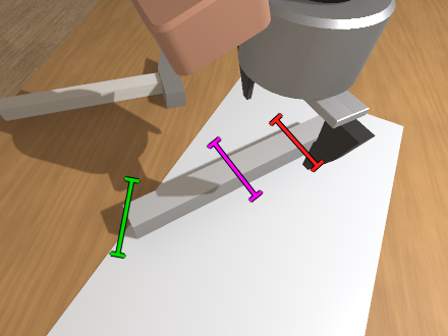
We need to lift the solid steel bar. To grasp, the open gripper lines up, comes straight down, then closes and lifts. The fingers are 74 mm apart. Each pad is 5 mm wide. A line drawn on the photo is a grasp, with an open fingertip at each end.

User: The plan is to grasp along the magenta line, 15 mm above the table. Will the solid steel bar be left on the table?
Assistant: No.
